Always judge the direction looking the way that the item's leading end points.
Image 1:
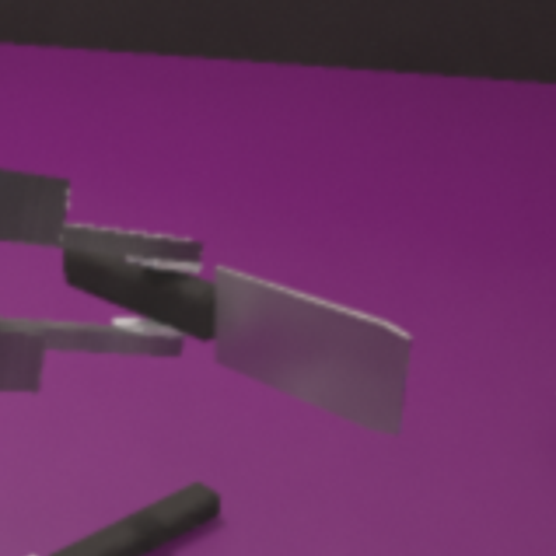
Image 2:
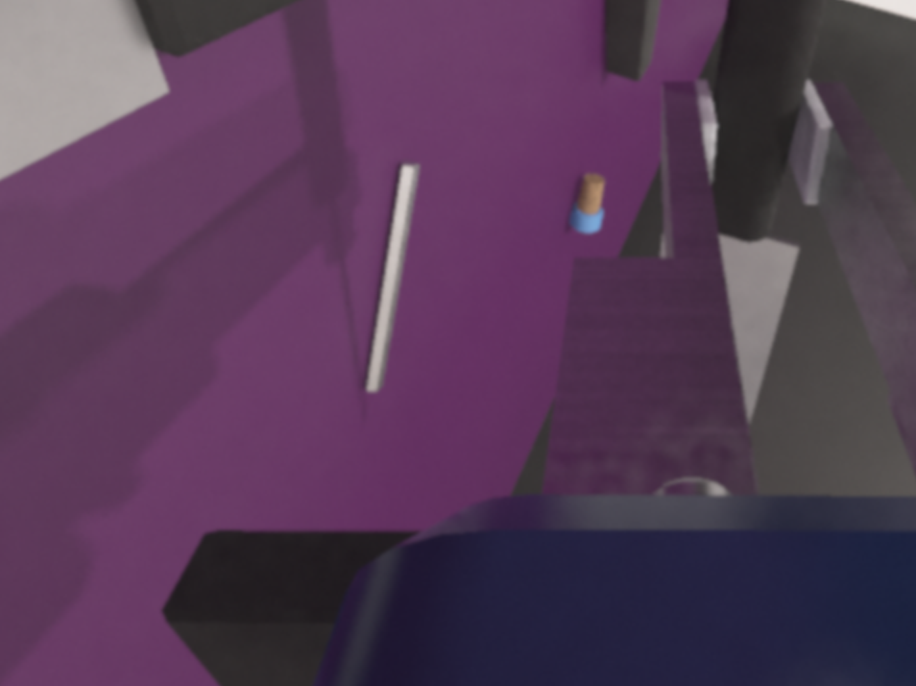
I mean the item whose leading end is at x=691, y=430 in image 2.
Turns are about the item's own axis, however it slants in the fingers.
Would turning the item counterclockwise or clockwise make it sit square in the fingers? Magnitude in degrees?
counterclockwise, 20 degrees

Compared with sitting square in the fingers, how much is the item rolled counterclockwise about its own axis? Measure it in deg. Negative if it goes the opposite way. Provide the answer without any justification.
-20
